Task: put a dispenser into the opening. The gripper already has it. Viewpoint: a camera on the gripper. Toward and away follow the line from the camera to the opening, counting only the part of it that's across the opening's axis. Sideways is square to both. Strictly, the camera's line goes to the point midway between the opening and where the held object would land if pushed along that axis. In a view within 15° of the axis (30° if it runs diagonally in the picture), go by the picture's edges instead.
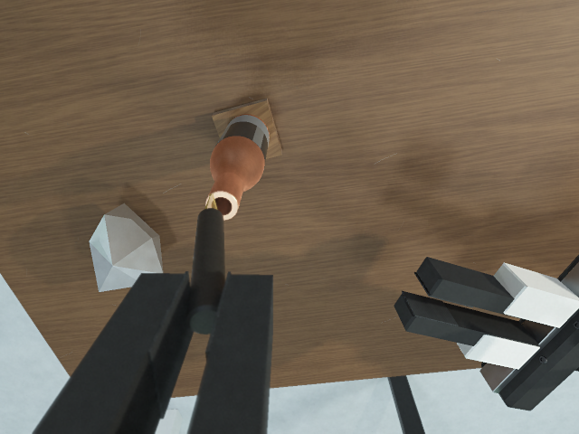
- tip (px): (211,194)
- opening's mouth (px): (221,206)
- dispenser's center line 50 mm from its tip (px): (209,249)
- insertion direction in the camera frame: [0.00, -0.48, 0.88]
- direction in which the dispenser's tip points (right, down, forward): [-0.17, -0.46, 0.87]
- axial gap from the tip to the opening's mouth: 4 mm
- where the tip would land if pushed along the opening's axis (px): (213,191)
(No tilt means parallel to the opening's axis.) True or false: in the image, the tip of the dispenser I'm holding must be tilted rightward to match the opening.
True
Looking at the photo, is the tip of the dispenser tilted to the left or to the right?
To the left.
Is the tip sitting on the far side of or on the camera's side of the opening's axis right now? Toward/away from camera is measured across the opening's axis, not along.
camera's side
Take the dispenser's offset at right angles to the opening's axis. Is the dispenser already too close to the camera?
Yes
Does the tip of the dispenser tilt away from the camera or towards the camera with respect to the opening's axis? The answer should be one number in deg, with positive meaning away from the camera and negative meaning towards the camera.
+5
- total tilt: 10°
